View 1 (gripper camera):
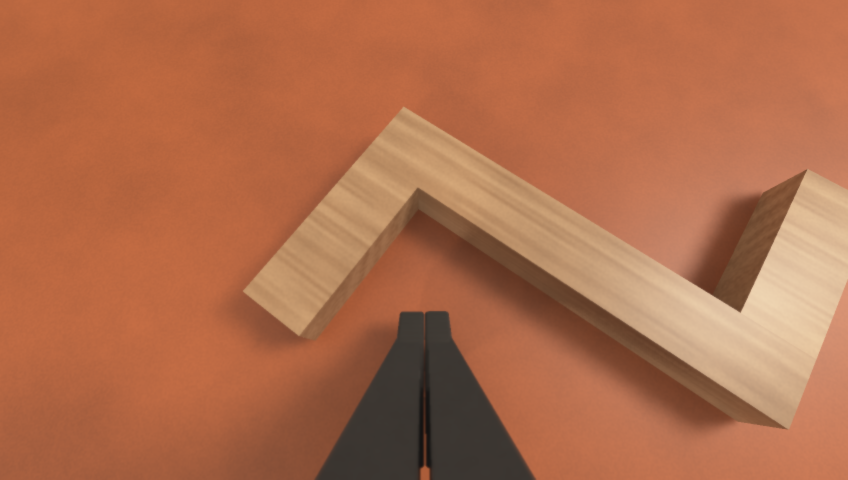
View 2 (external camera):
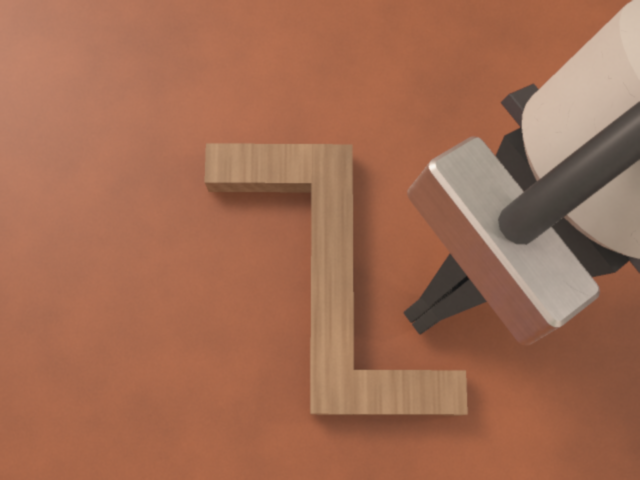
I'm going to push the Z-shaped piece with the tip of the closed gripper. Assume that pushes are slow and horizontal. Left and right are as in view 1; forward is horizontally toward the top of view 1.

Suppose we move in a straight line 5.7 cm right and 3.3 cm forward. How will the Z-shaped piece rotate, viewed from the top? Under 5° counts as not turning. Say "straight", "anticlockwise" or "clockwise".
straight
